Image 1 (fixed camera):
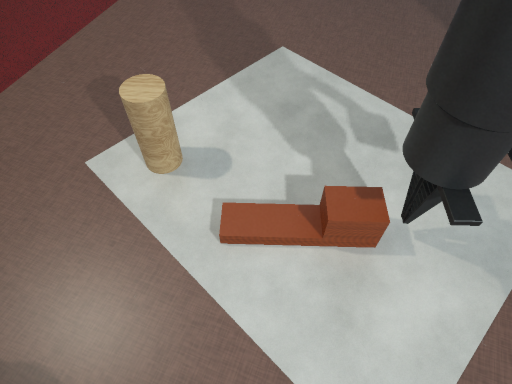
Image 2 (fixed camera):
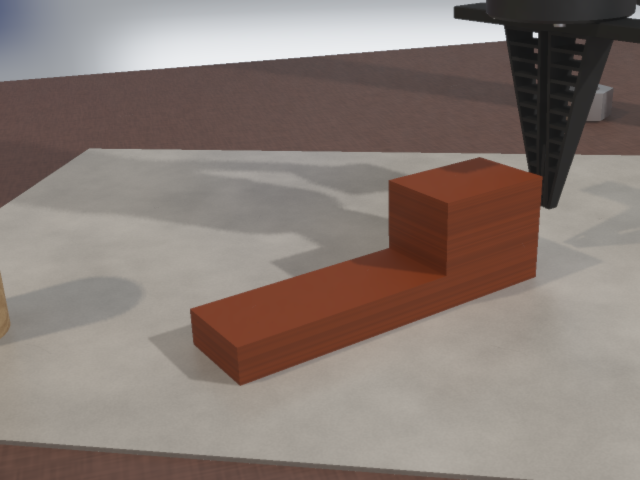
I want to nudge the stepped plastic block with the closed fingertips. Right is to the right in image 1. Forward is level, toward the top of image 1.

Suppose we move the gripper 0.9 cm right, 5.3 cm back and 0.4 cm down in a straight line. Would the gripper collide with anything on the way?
No
